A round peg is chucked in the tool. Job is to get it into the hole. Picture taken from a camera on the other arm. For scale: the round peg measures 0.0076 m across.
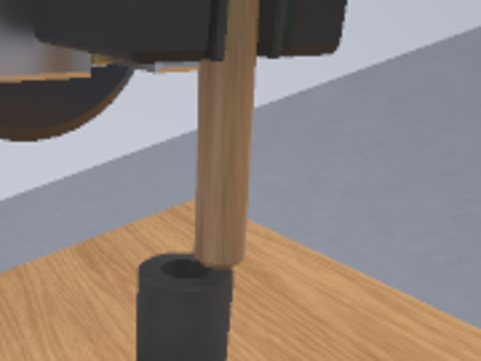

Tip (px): (219, 262)
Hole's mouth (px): (185, 268)
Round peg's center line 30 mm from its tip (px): (227, 47)
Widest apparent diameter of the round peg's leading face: 38 px
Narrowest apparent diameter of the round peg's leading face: 11 px
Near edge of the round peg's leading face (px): (219, 268)
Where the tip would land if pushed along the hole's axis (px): (217, 278)

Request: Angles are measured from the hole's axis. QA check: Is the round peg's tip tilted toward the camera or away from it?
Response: The tip is tilted 4° toward the camera.

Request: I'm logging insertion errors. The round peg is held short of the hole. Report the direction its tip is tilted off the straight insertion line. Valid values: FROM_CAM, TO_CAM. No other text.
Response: TO_CAM

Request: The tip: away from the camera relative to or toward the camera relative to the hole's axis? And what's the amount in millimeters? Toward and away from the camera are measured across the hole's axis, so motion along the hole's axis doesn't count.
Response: Toward, 3.0 mm

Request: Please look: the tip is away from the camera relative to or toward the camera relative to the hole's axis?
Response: Toward

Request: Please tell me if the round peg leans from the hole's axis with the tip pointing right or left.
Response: Right

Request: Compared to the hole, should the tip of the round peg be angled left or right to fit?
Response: Left.
